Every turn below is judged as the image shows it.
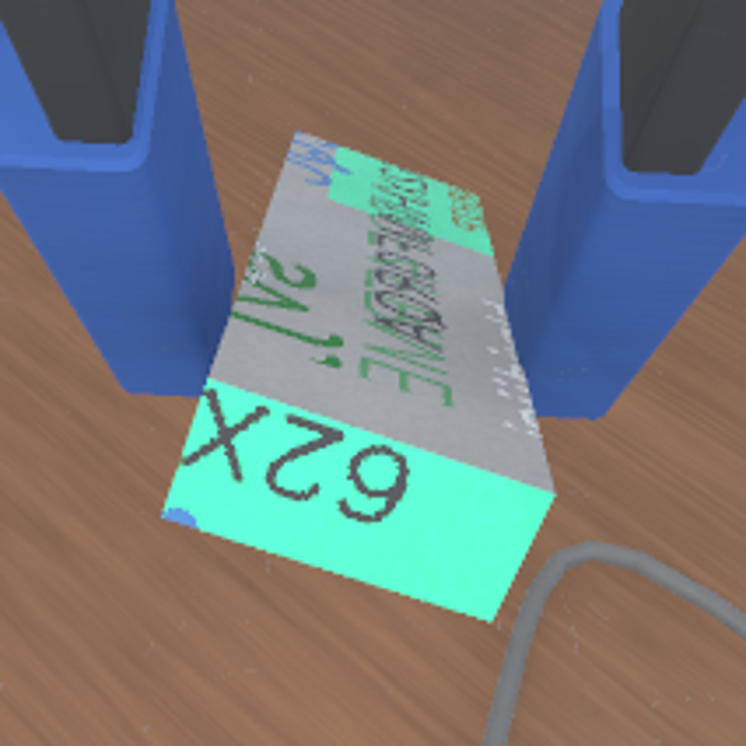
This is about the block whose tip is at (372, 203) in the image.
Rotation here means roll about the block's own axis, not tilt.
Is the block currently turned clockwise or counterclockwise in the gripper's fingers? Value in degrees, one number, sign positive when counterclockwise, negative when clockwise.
-17
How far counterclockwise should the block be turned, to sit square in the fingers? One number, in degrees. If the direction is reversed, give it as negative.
+17
